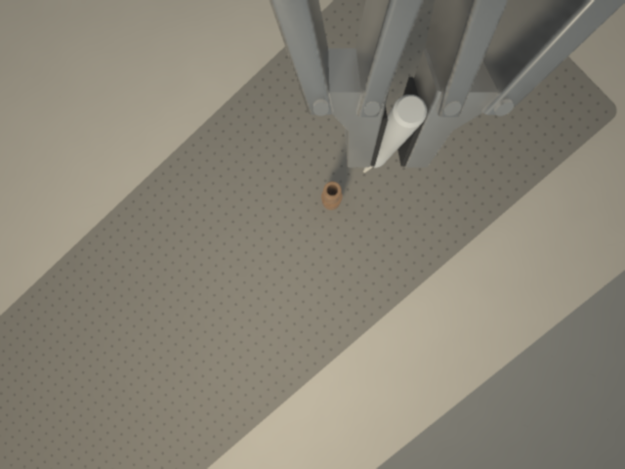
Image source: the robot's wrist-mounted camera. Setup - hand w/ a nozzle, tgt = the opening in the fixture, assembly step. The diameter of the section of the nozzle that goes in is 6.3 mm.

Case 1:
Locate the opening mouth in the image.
(332, 190)

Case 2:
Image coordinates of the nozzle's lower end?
(364, 171)

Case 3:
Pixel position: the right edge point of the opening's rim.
(338, 190)

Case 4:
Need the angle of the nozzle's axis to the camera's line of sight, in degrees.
17 deg

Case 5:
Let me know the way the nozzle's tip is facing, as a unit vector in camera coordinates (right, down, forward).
[0.01, 0.01, 1.00]

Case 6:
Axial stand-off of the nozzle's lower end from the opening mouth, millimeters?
Hard to tell from nearly end-on: probably 1 to 19 mm. A side view would help.

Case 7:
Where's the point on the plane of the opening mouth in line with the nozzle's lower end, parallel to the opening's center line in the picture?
(362, 174)

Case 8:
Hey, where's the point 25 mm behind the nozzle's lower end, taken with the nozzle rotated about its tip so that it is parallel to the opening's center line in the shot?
(371, 159)

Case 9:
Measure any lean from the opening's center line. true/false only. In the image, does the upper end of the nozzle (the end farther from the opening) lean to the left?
false

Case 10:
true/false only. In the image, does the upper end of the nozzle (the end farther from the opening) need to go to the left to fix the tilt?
true

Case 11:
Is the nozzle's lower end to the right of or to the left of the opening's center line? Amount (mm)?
Right, 19 mm

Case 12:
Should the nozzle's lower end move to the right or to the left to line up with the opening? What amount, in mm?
Left, 19 mm

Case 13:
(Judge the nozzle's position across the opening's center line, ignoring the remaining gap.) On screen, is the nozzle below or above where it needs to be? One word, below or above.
above

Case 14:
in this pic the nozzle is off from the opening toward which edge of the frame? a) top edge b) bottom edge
a
